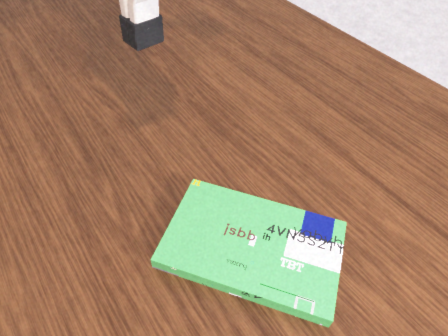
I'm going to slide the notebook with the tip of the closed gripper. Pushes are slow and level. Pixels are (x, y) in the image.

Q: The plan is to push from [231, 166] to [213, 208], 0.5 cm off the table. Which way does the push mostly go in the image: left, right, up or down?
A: down

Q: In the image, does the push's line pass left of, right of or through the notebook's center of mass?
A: Left of it

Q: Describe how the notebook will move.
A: It slides, and turns counterclockwise by about 15° (seen from above).
